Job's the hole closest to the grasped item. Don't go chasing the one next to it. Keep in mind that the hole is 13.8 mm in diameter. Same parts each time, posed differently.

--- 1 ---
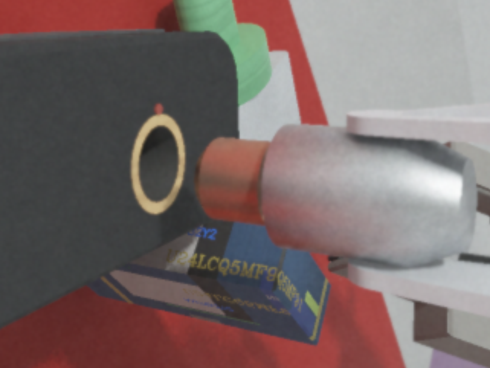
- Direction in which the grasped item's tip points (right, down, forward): [-0.82, 0.00, 0.57]

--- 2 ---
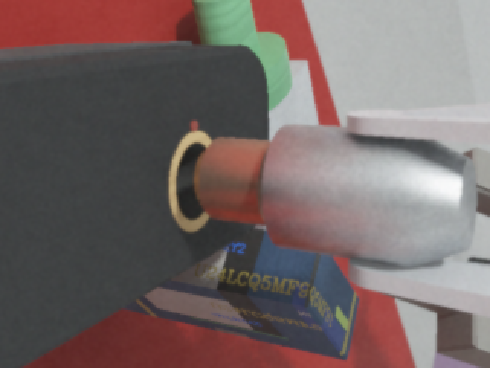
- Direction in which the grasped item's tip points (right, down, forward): [-0.82, 0.00, 0.57]

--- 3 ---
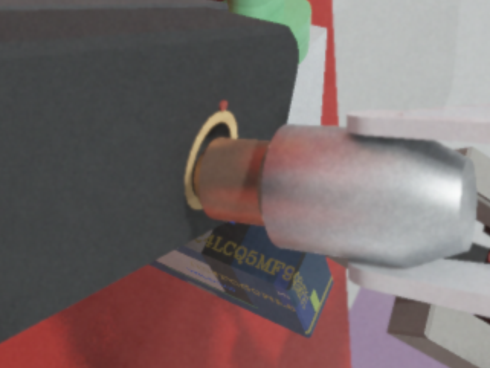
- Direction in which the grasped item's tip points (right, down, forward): [-0.82, 0.00, 0.57]

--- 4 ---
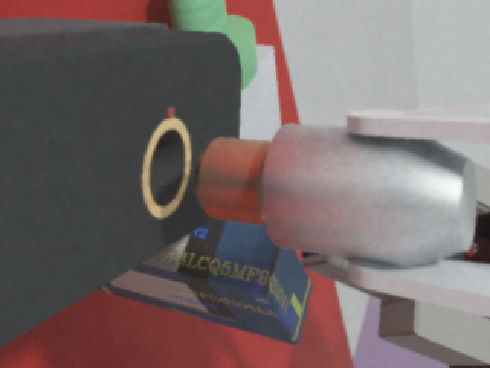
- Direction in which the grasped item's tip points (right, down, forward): [-0.82, 0.00, 0.57]

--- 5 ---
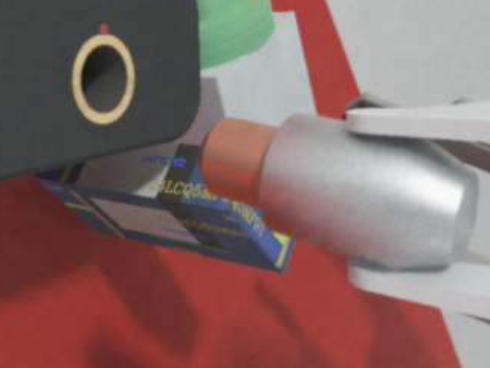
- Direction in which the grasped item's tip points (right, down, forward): [-0.78, -0.14, 0.61]

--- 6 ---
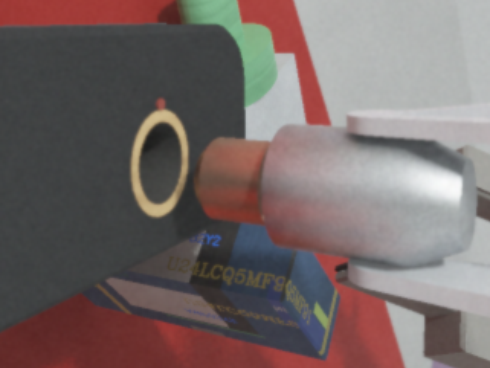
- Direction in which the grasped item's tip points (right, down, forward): [-0.82, 0.00, 0.57]

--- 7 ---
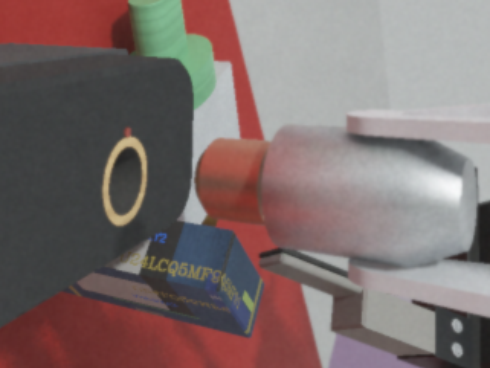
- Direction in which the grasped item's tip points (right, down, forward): [-0.82, 0.00, 0.57]
